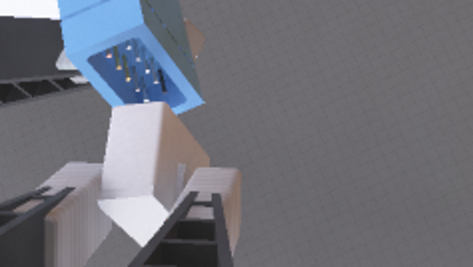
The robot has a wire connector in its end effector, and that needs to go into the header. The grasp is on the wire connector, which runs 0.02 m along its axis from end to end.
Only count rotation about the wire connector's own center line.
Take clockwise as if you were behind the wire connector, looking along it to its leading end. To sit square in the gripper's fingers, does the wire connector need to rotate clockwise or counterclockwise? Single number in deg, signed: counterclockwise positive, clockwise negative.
-16
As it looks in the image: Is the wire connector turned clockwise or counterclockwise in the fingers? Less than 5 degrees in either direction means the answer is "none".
counterclockwise
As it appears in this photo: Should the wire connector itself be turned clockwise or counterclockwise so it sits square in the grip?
clockwise
